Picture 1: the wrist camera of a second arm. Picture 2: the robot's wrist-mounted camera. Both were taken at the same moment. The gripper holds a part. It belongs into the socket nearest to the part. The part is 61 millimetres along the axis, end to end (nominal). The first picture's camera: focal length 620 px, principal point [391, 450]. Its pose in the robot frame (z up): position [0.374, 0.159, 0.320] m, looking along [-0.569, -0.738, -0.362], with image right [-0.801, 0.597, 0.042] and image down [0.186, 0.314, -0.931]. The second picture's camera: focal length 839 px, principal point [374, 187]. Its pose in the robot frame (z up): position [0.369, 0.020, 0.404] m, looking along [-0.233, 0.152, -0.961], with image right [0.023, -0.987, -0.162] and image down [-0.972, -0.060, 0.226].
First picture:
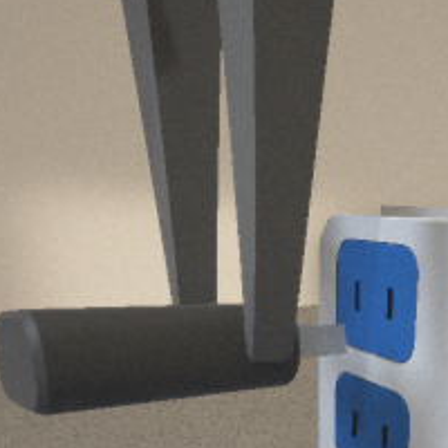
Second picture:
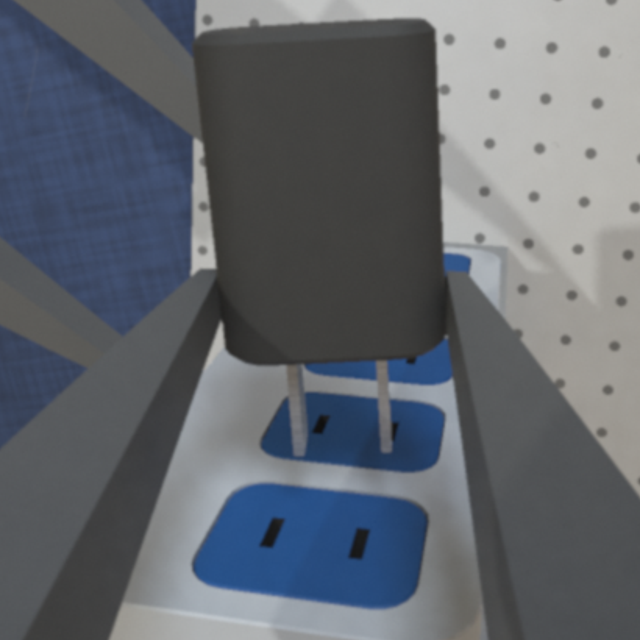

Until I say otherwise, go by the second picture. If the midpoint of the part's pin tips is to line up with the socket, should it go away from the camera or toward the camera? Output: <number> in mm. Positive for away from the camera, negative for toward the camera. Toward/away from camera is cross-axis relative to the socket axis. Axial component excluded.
-8
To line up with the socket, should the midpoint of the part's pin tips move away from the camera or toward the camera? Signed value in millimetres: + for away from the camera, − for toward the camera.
-8
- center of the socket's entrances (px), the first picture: [373, 299]
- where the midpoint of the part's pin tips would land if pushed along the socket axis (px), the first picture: [366, 334]
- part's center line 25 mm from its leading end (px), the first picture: [223, 346]
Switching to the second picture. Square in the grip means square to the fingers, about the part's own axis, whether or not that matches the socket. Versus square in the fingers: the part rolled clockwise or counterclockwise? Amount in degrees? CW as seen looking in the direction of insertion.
0°
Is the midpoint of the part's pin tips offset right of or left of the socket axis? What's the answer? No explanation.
right
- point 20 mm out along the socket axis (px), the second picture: [316, 410]
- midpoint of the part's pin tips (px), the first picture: [327, 338]
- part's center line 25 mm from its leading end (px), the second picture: [332, 286]
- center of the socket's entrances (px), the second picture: [315, 537]
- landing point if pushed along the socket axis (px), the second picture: [342, 505]
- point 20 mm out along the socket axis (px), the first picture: [293, 304]
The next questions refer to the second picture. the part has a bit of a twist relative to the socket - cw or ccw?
ccw
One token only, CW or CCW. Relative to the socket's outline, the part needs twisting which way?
CW
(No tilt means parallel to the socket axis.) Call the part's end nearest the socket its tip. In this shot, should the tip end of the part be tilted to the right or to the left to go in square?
It should be tilted to the left.
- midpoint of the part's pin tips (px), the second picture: [343, 444]
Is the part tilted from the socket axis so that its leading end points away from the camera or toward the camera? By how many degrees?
away, 1°
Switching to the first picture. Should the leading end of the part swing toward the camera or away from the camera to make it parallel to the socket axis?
toward
